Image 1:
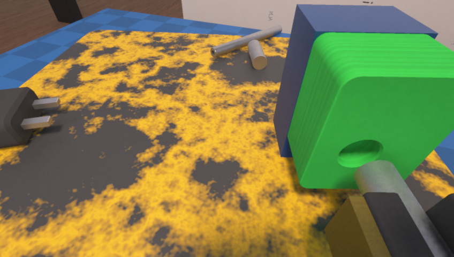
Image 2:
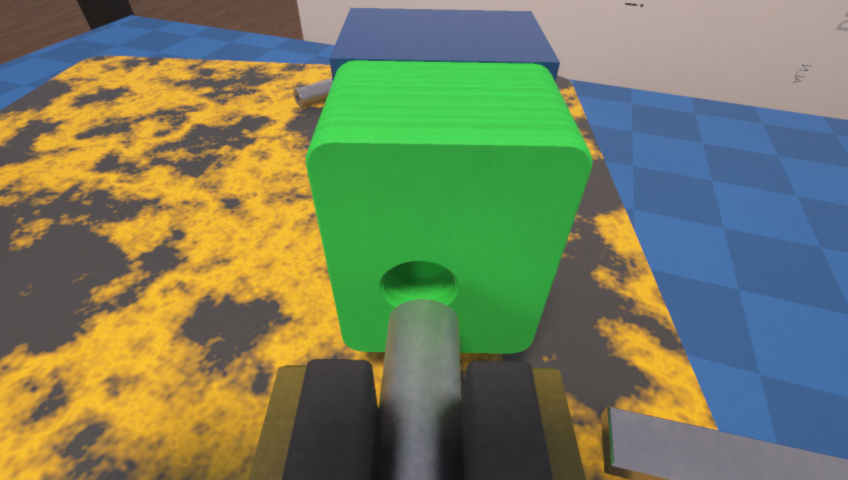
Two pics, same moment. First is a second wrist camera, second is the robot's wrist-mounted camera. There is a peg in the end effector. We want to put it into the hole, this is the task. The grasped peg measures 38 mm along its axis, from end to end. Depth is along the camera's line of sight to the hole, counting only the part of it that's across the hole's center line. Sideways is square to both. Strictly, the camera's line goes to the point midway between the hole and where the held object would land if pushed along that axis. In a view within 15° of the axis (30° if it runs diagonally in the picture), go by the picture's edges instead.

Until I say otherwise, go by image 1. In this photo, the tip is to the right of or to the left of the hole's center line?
Right

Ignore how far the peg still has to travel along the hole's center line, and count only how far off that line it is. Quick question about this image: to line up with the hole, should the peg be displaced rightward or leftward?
It should be displaced leftward.

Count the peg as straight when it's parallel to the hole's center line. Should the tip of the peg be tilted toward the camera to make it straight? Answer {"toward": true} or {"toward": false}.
{"toward": true}

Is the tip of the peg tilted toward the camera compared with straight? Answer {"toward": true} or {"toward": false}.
{"toward": false}
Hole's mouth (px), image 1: [359, 154]
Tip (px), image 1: [373, 172]
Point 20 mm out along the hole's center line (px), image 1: [381, 196]
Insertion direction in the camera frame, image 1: [0.00, -0.70, 0.72]
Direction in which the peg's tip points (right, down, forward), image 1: [0.03, -0.66, 0.75]
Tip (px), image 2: [423, 322]
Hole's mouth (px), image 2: [419, 288]
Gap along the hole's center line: 10.0 mm
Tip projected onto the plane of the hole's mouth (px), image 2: [423, 286]
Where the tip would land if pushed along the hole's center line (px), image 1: [362, 153]

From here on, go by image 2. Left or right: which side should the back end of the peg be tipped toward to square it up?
Right

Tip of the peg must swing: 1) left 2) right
1
